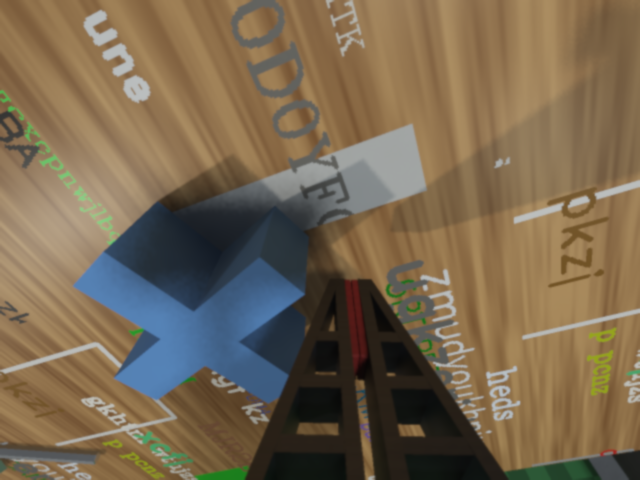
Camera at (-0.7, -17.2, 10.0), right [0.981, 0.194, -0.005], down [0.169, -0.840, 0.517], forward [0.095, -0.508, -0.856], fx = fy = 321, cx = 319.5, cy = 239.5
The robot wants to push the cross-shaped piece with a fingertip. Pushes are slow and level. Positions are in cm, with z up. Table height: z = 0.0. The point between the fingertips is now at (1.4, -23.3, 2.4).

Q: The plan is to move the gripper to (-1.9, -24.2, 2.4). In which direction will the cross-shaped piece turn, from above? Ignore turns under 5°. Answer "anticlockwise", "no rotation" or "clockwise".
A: anticlockwise

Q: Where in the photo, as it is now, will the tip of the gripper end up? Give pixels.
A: (240, 296)

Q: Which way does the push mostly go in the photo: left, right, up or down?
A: left
